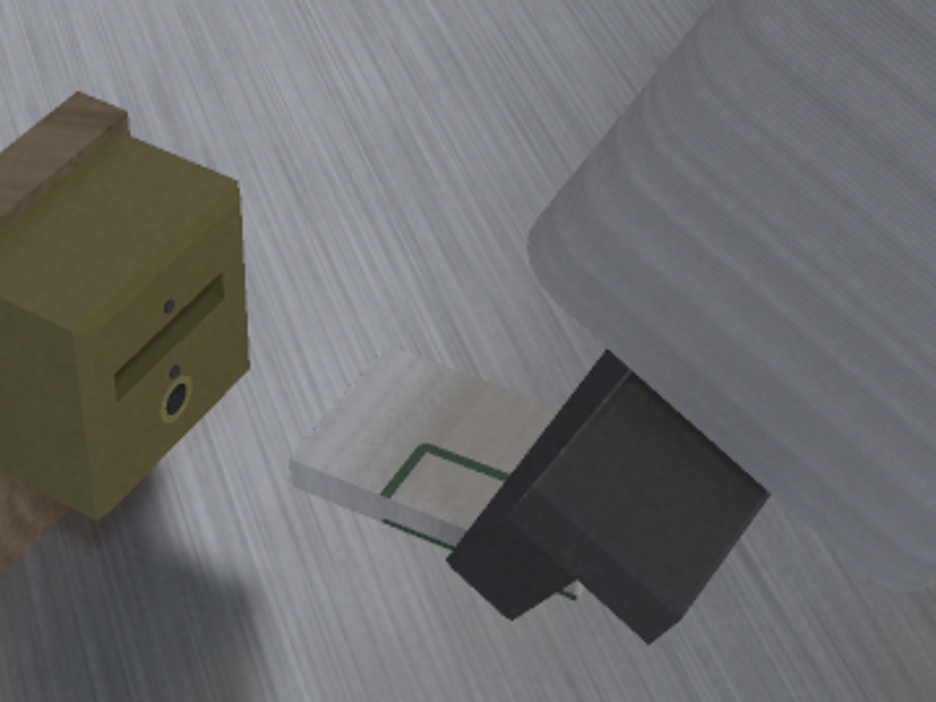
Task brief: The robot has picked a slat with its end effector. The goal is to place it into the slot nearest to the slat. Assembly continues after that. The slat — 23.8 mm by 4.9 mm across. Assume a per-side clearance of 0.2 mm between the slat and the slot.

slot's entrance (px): x=170, y=335
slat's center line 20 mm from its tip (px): x=475, y=465
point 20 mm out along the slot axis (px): x=293, y=392
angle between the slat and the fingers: 60 degrees
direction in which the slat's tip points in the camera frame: [-0.84, -0.27, 0.47]
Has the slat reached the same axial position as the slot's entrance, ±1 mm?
no
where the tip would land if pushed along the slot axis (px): x=170, y=335
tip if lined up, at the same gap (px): x=339, y=413
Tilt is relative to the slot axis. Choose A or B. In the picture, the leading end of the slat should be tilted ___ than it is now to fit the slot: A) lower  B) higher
B
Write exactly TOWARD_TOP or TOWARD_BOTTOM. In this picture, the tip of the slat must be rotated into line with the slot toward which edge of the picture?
TOWARD_TOP
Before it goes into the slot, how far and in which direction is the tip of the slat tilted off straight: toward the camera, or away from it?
2° away from the camera
